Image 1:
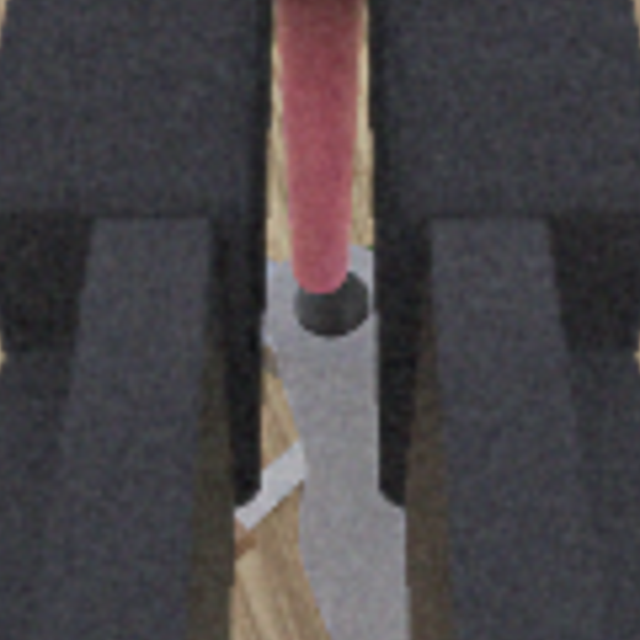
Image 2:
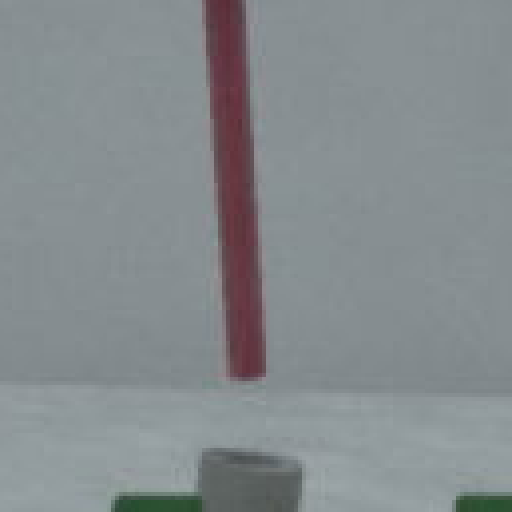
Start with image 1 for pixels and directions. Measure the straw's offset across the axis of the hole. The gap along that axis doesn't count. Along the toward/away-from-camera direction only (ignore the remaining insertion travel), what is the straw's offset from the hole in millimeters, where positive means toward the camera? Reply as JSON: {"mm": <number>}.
{"mm": 1.9}
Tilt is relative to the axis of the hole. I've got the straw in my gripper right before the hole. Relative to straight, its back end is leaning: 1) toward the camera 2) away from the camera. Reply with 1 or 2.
1
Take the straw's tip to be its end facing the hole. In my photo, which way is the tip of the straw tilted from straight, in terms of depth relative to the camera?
Away from the camera
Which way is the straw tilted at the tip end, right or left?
Left
